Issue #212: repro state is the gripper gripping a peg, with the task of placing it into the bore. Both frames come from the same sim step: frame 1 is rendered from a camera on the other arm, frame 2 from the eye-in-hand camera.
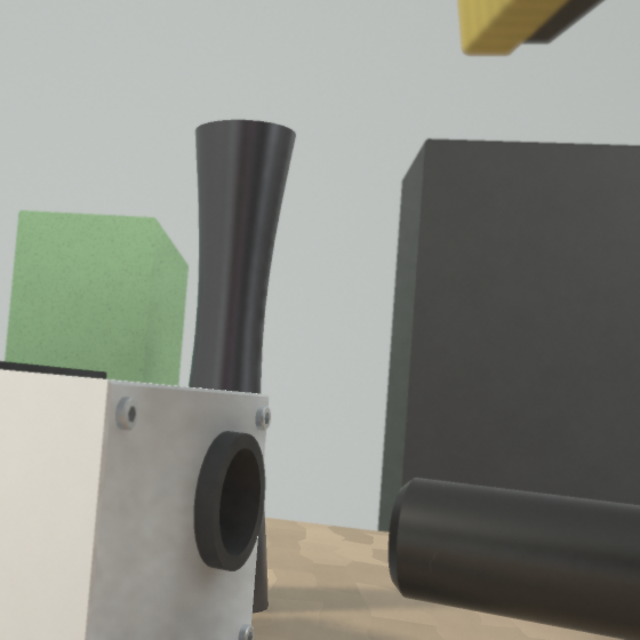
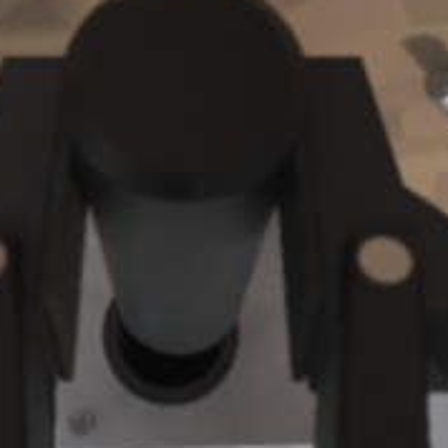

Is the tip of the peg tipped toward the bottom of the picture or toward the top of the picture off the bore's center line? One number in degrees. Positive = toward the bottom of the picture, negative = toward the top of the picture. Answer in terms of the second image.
0

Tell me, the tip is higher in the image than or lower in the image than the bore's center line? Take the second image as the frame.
Higher

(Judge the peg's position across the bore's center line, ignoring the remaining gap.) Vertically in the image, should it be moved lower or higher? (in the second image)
Lower
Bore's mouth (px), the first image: (240,501)
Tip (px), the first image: (400,535)
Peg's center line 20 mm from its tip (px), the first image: (514,553)
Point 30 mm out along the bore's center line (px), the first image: (385,524)
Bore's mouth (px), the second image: (170,332)
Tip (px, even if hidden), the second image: (179,291)
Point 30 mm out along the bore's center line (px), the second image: (168,302)
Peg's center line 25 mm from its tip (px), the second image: (180,255)
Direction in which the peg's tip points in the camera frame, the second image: [-0.01, 0.37, 0.93]
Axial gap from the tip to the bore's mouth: 33.4 mm
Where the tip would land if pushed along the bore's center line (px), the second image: (179,325)
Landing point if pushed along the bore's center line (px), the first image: (236,508)
